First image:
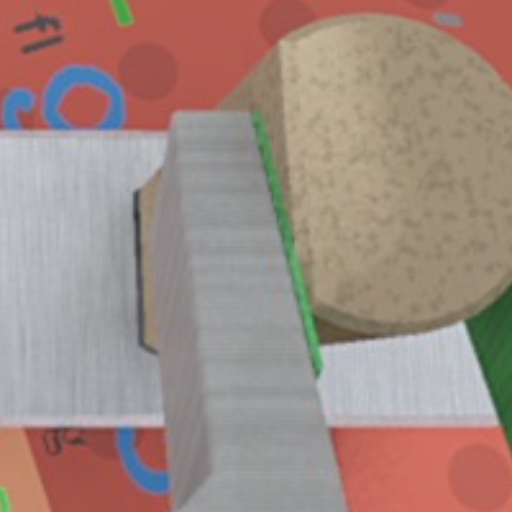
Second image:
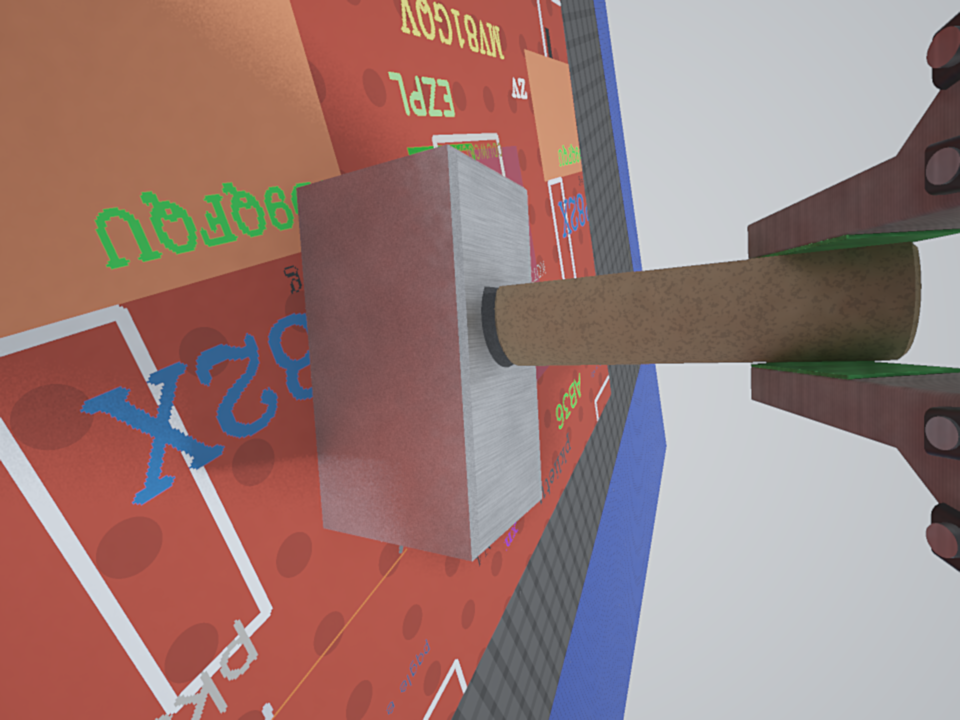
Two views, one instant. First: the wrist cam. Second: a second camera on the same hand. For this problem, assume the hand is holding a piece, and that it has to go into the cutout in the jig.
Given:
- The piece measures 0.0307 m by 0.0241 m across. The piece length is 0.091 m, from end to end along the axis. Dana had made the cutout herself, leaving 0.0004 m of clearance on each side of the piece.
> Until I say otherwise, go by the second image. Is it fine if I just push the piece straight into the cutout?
Yes. It's lined up and straight, so slide it straight in.
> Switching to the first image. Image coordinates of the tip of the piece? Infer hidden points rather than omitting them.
(193, 265)
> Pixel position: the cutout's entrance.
(189, 267)
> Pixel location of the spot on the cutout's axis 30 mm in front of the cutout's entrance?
(230, 246)
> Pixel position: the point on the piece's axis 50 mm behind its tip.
(271, 225)
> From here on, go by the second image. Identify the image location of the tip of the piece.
(516, 316)
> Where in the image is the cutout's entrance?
(505, 317)
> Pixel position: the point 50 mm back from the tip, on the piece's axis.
(691, 304)
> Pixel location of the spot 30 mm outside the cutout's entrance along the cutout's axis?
(600, 311)
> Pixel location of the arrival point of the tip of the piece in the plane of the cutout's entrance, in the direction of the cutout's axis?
(505, 317)
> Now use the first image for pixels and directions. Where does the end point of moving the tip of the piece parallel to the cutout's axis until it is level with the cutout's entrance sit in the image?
(189, 267)
